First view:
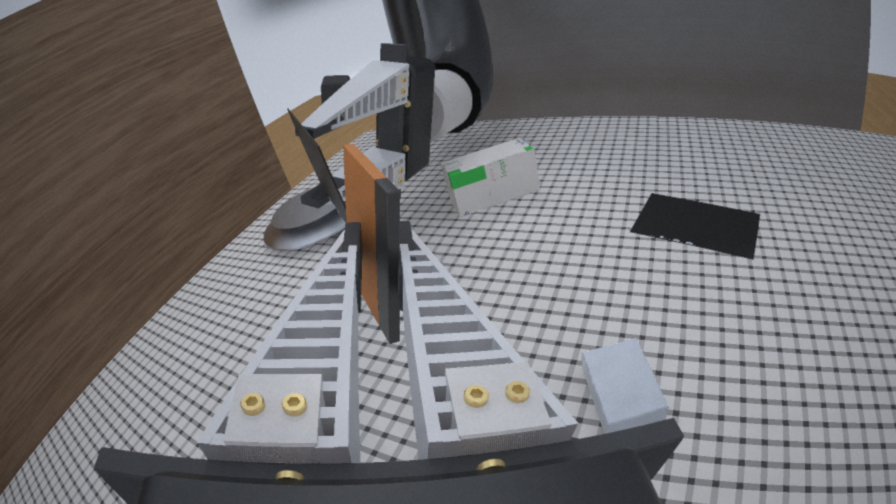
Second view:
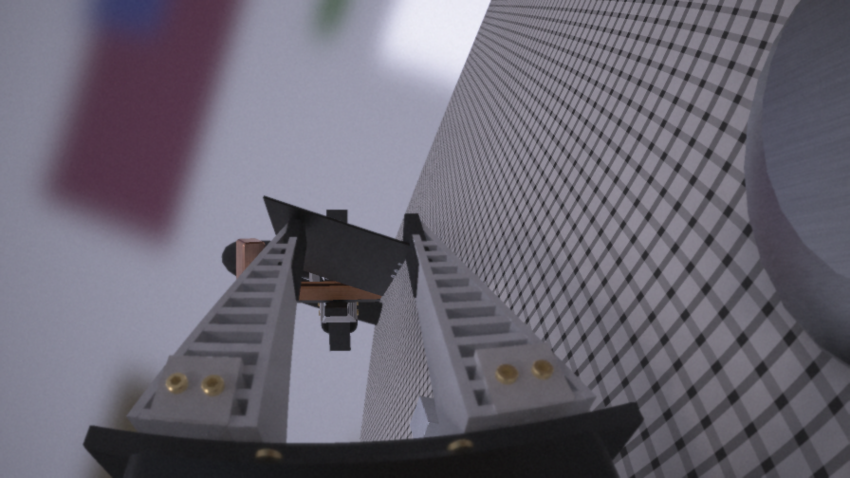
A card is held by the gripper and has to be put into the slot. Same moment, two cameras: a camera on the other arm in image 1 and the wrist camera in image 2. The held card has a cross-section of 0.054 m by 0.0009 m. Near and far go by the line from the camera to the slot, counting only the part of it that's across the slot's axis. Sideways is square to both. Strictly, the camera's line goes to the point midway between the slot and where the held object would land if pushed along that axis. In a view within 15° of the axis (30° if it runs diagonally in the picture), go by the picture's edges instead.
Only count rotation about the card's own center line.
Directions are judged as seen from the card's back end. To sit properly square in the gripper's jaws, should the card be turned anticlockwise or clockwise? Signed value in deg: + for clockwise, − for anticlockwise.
-18.9
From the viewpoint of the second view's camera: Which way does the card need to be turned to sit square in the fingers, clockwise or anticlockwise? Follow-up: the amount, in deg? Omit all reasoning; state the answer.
Anticlockwise, 18.9°
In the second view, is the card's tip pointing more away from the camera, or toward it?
Away
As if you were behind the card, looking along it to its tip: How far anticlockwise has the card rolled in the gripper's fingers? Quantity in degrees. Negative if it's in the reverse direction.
-18.9
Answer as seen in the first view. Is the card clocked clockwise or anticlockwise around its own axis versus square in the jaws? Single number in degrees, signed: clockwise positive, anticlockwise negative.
-18.9
